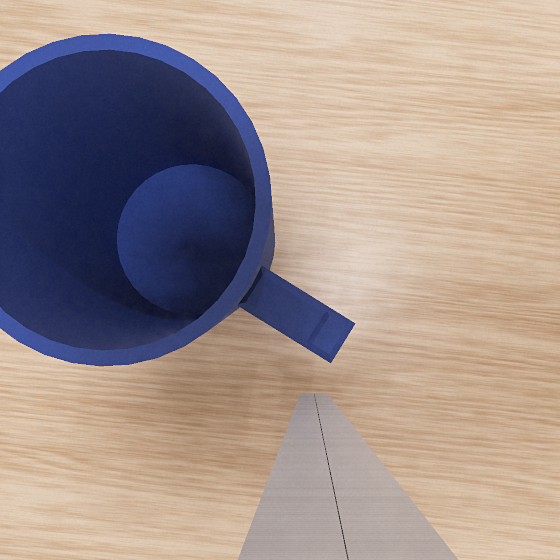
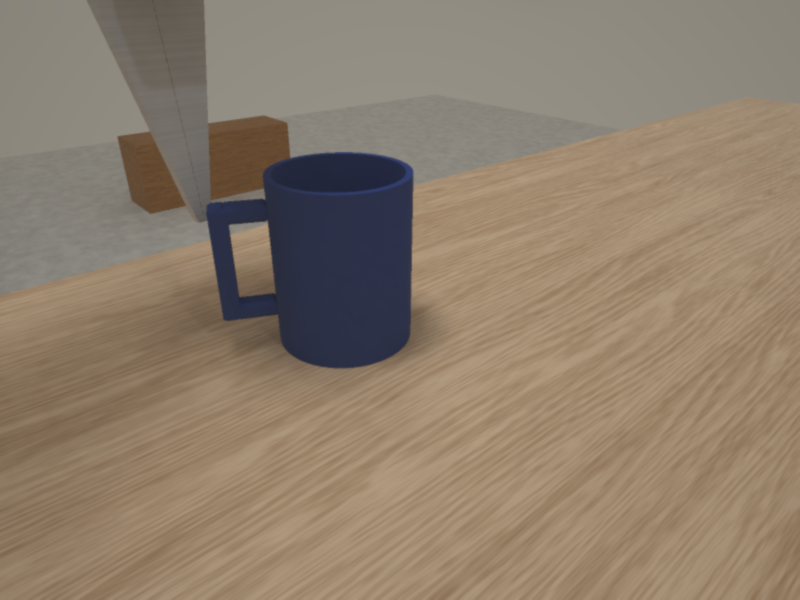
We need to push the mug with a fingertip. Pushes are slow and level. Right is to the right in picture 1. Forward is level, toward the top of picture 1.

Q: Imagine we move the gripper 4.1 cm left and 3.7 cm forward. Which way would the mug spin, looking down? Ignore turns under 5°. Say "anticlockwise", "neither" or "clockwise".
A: clockwise

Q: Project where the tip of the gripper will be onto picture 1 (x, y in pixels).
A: (168, 268)
